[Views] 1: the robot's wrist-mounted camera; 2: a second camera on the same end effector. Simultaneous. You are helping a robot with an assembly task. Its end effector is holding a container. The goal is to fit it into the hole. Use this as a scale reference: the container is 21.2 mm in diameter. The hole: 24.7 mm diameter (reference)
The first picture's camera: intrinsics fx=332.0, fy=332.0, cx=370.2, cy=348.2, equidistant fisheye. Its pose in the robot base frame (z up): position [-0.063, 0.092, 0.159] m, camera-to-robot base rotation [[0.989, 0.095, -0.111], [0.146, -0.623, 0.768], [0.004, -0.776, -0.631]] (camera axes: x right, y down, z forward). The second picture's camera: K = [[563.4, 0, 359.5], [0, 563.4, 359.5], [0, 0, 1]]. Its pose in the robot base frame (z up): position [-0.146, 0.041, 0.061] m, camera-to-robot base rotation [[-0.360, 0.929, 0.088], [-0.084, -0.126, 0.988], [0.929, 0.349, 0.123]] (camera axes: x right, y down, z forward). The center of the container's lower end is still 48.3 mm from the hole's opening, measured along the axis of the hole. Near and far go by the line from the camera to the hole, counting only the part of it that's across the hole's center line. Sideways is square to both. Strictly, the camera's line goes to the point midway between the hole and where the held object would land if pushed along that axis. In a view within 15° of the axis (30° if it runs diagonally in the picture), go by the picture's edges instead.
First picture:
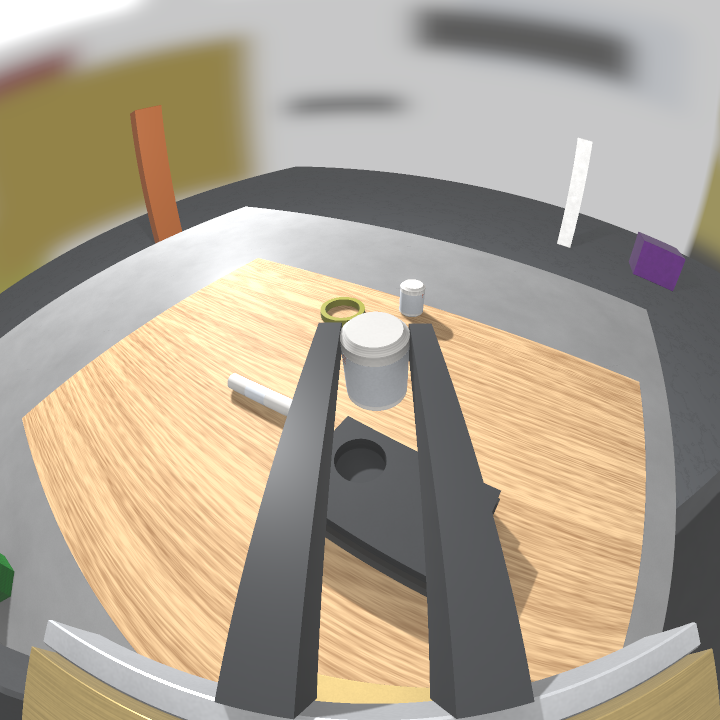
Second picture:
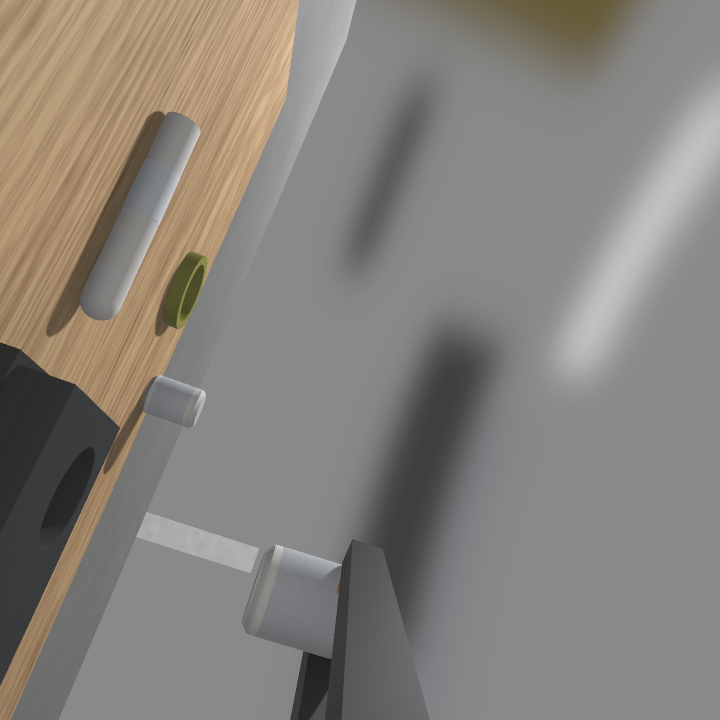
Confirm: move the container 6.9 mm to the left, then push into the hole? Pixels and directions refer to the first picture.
No. Swing the container's tail end 3 deg to the right and 3 deg further from the camera, pivoting on its leading end. Then make that move, and guide it straight in.
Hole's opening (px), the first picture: (360, 459)
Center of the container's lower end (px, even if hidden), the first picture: (377, 390)
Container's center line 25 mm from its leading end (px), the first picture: (374, 336)
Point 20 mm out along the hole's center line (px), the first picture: (359, 435)
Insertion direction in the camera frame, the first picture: [0.00, 0.78, 0.63]
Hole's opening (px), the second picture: (68, 497)
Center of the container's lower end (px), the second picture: (253, 585)
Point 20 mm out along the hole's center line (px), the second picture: (151, 523)
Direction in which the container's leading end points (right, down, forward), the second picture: [-0.94, -0.32, -0.07]
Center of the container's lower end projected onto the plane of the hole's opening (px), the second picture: (59, 524)
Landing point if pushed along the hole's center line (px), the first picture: (375, 461)
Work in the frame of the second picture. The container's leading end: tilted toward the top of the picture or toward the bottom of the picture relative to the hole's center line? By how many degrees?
Down, 1 deg
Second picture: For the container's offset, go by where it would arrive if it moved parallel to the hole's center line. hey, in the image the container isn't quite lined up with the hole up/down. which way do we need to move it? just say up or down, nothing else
up
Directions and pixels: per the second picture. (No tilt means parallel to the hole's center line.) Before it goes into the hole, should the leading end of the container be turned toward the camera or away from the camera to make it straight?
toward
